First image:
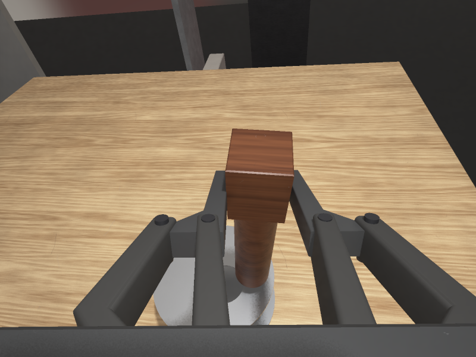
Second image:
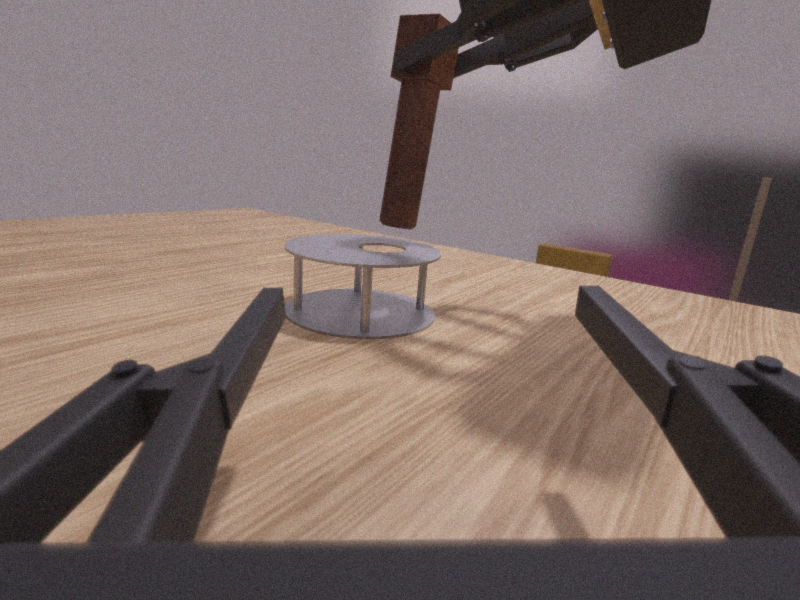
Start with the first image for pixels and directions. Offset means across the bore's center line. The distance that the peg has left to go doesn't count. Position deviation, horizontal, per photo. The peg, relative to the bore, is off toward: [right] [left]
Right

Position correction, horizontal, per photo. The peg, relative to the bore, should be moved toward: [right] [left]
Left

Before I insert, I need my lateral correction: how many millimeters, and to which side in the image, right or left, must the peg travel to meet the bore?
21 mm, left

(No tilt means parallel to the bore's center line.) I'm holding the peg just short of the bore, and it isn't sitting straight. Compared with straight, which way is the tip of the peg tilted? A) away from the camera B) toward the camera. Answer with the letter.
A

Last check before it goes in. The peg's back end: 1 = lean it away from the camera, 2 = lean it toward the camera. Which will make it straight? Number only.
1

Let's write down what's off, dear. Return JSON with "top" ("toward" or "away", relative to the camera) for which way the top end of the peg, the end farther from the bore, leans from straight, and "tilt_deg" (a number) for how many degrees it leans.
{"top": "toward", "tilt_deg": 4}

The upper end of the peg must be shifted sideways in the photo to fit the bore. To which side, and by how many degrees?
Left, 5°
